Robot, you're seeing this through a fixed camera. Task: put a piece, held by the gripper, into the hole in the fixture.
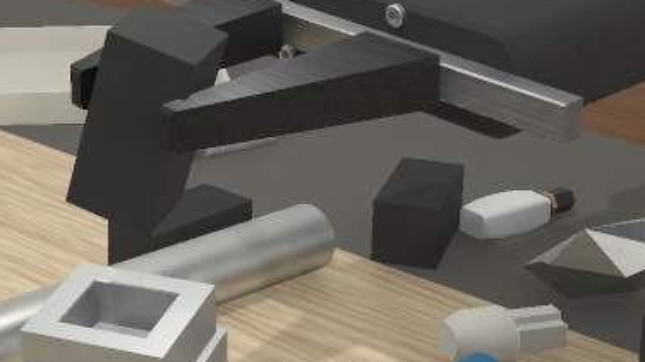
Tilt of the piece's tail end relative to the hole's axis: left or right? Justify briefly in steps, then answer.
Leading end at (124, 200)
30 mm back along its center line: (155, 82)
If it were straight, that would be at (119, 73)
The difference has a component of 35.6 px right
At about 4.71 px/mm, that's 35.6 / 4.71 = 7.6 mm
Its tail end leans asin(7.6 / 30) = 15° that way, so its leading end points left
=> Right
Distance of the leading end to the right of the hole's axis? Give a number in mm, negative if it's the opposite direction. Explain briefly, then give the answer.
Leading end at (124, 200), hole at (119, 307)
Gap along the axis ≈ 24.7 mm
Pushed straight in, it lands at (128, 298)
Its miss has a component of 9.1 px right
Scale that way ≈ 4.45 px/mm
Offset = 9.1 / 4.45 = 2.0 mm
=> +2.0
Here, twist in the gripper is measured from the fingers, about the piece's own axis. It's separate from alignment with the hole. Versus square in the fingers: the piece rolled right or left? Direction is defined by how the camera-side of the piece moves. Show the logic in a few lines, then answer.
Across its leading end, its midline runs from (84, 182) to (165, 218)
Square in the fingers, that would run from (98, 176) to (151, 225)
So it's rolled about 30° right
=> Right
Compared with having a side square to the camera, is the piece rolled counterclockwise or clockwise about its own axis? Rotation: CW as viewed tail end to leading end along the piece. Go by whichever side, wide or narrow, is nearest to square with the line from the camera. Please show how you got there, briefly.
Across its leading end, its midline runs from (84, 182) to (165, 218)
Square to the camera, that would run from (80, 188) to (168, 212)
So it's rolled about 16° clockwise
=> Clockwise
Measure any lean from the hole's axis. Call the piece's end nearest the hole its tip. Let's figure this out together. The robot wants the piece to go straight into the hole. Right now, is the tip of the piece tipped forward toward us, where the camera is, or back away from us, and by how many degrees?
Back away from us, 6 degrees.
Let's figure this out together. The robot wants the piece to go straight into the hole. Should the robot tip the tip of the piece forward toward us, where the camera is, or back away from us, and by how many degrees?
Forward toward us, 6 degrees.
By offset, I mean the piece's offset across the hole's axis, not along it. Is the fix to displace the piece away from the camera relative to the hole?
No
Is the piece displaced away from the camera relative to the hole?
Yes
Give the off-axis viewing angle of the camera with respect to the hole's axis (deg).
60 degrees
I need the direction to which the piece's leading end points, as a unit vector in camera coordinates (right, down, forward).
[-0.19, 0.87, 0.46]
